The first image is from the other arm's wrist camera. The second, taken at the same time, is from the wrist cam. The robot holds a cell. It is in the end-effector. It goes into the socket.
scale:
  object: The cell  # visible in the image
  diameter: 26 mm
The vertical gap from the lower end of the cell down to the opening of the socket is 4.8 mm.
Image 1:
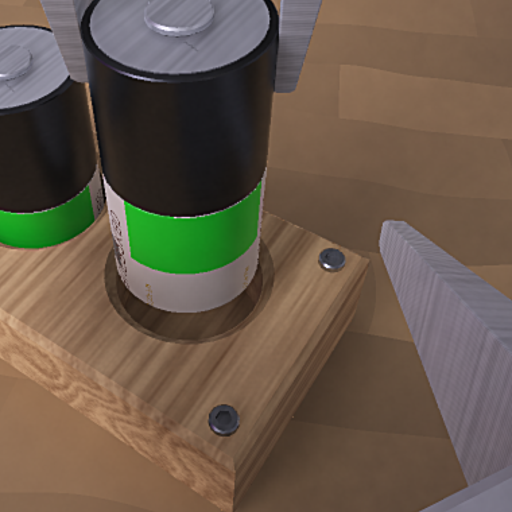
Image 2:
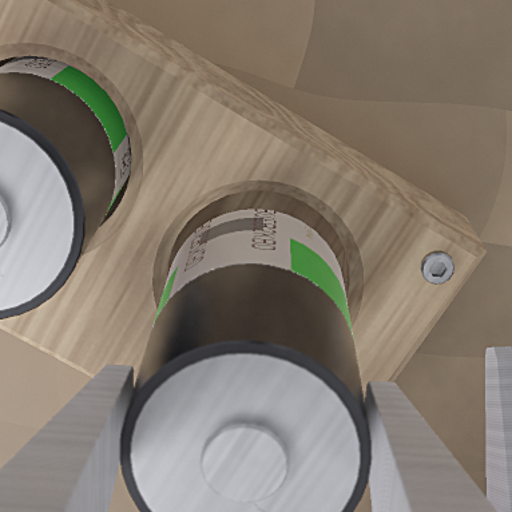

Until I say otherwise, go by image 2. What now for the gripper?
It's lined up and straight, so slide it straight in.
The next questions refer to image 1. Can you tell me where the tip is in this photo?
[186, 253]
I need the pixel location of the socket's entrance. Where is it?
[188, 269]
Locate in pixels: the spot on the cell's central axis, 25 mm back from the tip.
[183, 155]
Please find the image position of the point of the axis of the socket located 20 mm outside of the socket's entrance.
[186, 198]
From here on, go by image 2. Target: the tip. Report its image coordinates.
[255, 294]
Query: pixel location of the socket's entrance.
[257, 284]
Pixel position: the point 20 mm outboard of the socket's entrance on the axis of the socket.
[254, 333]
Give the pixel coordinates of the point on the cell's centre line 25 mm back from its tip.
[251, 362]
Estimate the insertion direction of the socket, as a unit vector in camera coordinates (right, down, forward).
[0.04, -0.40, 0.92]
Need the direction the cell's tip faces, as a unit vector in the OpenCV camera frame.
[0.04, -0.40, 0.92]
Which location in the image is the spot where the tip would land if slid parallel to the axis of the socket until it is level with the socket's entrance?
[255, 284]
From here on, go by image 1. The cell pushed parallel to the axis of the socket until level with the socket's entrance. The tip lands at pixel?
[187, 269]
